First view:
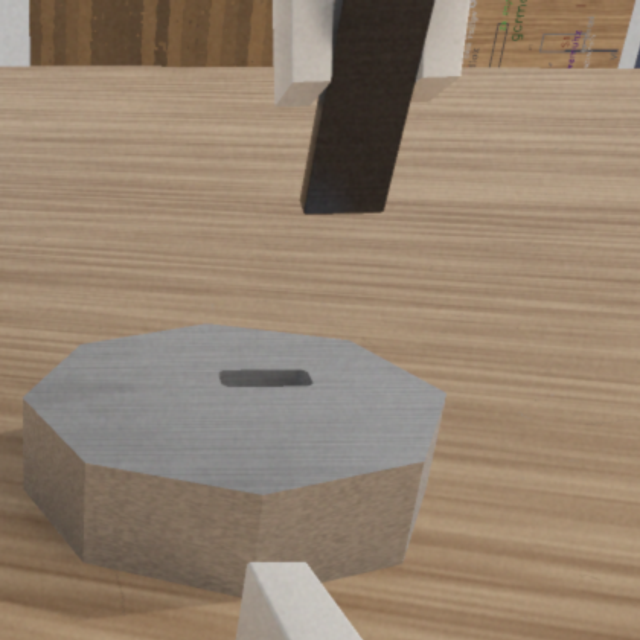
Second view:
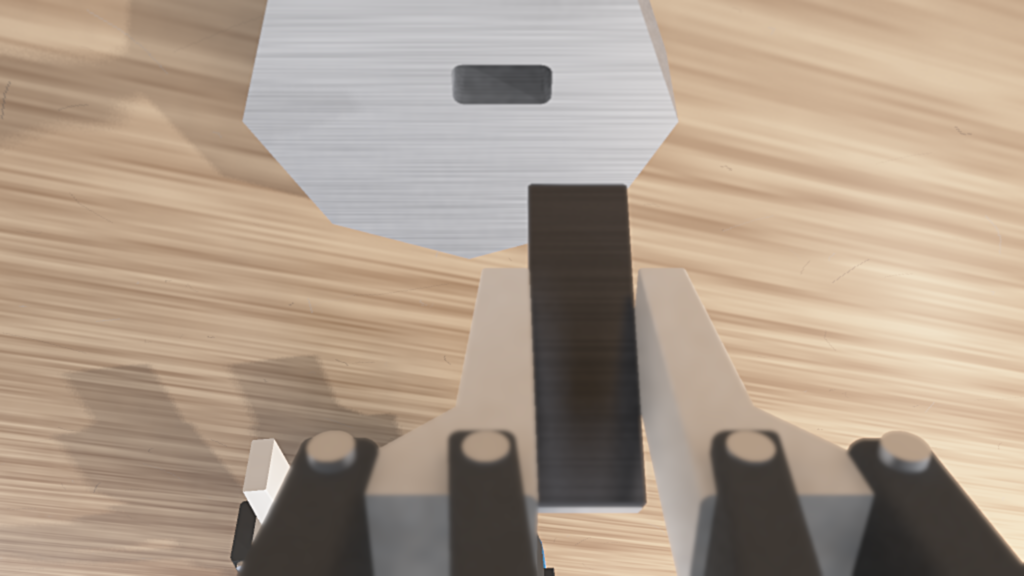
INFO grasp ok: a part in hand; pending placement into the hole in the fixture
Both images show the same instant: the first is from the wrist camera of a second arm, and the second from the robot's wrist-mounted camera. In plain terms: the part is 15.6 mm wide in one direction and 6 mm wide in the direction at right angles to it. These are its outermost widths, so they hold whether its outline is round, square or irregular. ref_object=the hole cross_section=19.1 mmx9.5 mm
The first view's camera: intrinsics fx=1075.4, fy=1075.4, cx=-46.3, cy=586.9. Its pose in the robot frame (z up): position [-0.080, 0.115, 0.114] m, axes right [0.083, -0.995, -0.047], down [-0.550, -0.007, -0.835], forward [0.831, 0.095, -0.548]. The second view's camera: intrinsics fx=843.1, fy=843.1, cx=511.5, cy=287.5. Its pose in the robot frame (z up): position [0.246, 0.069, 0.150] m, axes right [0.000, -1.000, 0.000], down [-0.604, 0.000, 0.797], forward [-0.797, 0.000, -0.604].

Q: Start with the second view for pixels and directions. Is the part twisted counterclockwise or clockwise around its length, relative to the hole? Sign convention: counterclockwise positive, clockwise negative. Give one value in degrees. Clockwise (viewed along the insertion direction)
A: 0
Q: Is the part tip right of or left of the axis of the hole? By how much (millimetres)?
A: 12 mm right
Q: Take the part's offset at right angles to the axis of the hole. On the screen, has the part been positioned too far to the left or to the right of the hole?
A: It has been positioned too far to the right.
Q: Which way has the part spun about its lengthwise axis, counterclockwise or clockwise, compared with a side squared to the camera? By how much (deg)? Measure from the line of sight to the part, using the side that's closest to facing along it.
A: 5 deg clockwise
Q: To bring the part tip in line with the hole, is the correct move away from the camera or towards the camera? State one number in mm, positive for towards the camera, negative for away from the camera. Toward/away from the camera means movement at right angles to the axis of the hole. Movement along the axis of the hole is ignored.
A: -6
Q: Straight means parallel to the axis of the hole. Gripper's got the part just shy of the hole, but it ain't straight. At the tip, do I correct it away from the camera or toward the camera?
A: Away
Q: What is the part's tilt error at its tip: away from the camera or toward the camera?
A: The tip is off by 14° toward the camera.
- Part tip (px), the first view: [340, 208]
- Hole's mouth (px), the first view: [264, 378]
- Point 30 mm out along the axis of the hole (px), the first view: [281, 236]
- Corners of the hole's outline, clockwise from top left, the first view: [216, 370], [306, 369], [314, 386], [222, 387]
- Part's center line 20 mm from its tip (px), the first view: [361, 108]
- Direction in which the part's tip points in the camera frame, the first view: [0.07, 0.68, 0.73]
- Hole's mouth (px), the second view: [502, 85]
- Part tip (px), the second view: [576, 191]
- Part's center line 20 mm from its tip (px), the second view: [580, 307]
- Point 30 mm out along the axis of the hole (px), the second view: [500, 201]
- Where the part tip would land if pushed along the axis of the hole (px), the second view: [567, 58]
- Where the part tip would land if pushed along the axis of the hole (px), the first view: [317, 366]
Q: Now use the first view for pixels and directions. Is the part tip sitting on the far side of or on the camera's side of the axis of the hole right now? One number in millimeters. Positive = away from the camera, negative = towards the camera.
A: 9
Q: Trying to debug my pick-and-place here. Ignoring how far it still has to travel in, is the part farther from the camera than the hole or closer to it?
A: Farther
